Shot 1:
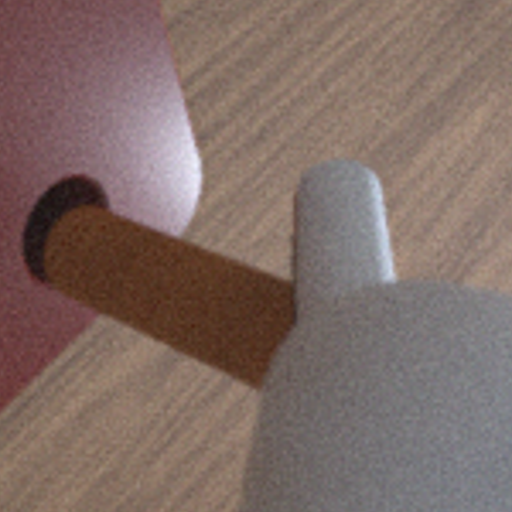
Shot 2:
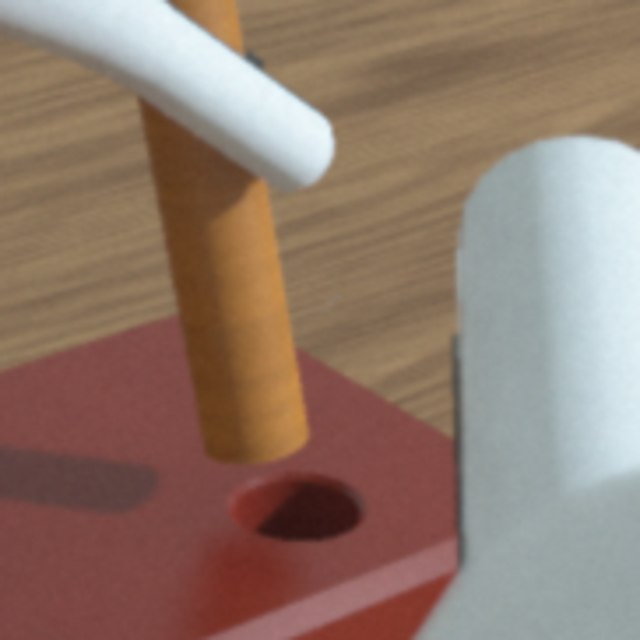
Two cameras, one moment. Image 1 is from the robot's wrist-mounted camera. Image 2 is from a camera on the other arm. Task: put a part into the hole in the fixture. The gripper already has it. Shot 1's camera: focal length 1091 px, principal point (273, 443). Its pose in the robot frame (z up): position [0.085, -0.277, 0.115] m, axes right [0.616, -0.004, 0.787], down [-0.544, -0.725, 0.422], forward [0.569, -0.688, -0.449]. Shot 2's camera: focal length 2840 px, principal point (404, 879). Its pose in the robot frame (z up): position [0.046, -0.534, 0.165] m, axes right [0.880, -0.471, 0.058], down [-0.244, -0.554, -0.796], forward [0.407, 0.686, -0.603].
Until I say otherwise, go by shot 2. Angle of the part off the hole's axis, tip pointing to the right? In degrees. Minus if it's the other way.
11

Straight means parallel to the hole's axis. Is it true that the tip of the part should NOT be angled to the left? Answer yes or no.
no

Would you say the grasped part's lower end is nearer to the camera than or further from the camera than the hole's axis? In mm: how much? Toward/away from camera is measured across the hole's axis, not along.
further, 0.1 mm

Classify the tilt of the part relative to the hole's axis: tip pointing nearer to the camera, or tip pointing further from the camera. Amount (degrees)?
nearer, 5°

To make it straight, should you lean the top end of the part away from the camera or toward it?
toward

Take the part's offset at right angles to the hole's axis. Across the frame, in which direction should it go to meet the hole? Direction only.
right

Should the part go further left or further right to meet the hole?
right
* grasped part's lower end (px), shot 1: (84, 252)
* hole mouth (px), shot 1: (67, 233)
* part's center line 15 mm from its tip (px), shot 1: (182, 295)
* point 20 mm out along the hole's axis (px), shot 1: (216, 304)
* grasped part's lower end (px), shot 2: (256, 442)
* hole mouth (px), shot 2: (297, 506)
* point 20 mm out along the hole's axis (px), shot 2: (306, 298)
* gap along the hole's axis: 6.1 mm
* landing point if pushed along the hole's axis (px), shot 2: (254, 503)
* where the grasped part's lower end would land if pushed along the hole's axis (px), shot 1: (40, 231)

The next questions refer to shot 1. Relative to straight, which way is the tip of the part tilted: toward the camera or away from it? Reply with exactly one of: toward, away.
away

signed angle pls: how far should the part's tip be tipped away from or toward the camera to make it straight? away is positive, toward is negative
-12°
